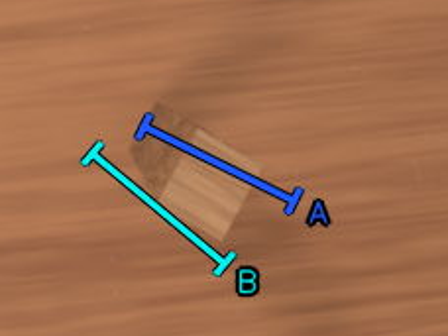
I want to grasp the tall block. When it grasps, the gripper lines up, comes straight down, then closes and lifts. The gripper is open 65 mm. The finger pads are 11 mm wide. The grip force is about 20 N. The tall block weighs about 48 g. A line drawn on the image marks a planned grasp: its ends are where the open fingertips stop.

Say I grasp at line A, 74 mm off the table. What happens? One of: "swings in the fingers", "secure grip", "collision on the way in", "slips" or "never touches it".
secure grip
